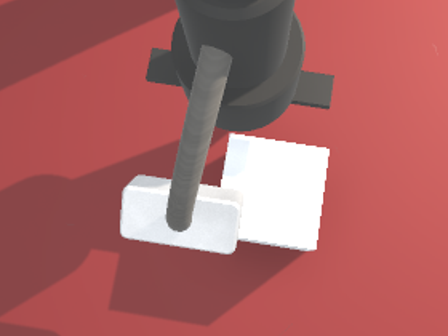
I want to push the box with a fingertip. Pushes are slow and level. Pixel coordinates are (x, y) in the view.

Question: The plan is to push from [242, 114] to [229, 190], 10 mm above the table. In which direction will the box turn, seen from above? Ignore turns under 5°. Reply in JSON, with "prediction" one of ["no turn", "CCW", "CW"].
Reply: {"prediction": "CCW"}
